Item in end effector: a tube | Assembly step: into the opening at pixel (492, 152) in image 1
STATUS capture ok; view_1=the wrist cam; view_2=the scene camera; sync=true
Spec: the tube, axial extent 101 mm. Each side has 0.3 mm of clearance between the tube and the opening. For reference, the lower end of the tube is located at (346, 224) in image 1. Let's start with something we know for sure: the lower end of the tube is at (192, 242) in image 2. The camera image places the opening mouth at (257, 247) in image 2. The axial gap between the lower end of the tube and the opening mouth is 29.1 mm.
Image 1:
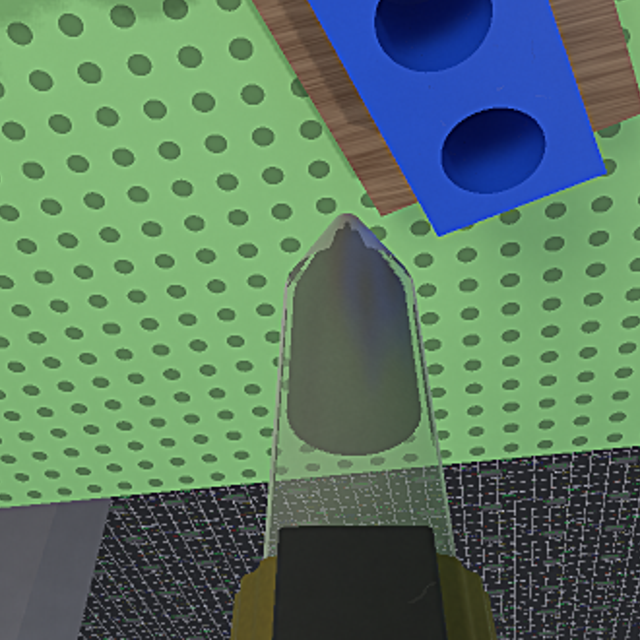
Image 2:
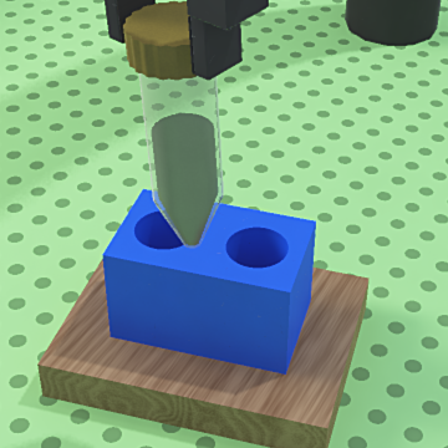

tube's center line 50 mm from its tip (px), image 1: (352, 388)
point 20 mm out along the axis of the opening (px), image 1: (509, 196)
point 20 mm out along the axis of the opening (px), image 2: (258, 213)
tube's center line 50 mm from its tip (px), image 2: (183, 142)
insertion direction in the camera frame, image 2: [-0.04, 0.80, 0.60]
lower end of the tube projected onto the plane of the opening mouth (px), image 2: (193, 294)
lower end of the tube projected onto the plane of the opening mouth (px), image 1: (342, 157)
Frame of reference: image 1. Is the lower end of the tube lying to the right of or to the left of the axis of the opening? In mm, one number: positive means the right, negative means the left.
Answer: -41
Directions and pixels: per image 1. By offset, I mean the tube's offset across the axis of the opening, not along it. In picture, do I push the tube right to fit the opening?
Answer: Yes
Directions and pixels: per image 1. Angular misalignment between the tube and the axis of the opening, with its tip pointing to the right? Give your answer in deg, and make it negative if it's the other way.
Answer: 1
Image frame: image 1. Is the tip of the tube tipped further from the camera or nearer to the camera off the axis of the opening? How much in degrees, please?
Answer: further, 3°
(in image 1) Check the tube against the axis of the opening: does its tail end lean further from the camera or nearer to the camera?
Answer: nearer
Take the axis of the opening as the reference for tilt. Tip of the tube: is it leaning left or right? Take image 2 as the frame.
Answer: Right.
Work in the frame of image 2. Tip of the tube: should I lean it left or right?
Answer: Left.
